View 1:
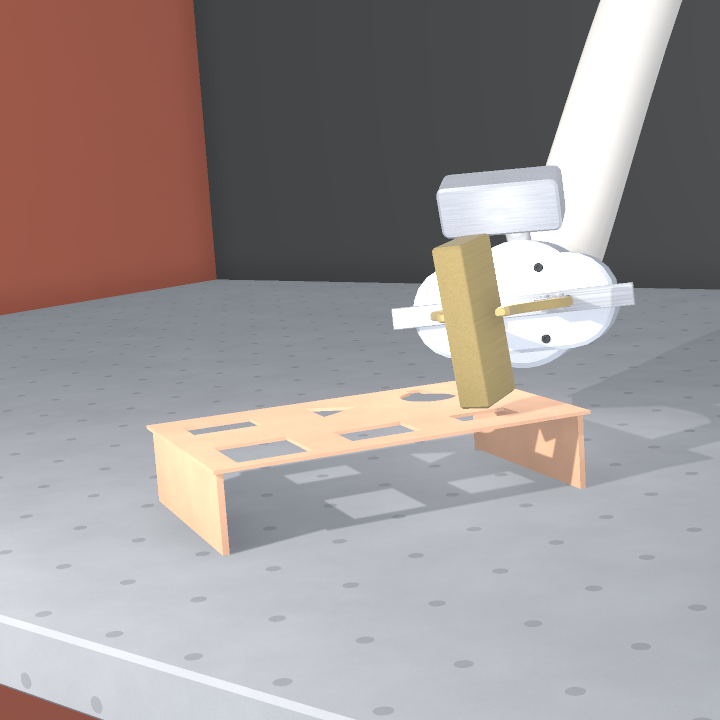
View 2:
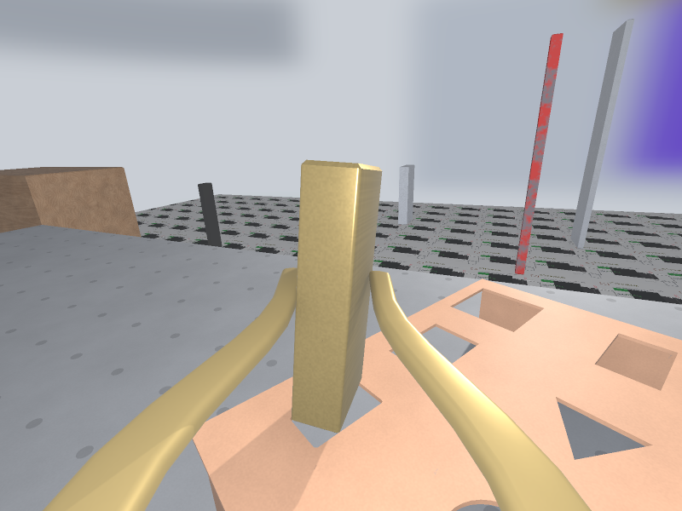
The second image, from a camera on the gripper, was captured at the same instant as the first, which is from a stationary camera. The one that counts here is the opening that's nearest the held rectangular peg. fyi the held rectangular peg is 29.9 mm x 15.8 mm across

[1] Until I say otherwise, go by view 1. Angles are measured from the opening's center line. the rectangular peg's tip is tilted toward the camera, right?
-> no

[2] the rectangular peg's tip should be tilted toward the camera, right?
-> yes

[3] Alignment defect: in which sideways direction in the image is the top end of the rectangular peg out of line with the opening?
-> Left

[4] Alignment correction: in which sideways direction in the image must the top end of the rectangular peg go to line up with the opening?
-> Right

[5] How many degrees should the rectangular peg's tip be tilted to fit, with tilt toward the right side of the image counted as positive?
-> -7°

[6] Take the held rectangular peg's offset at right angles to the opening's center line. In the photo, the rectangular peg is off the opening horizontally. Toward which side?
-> The right side

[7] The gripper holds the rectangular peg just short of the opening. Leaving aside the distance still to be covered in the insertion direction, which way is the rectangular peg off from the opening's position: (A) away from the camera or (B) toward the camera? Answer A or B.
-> A
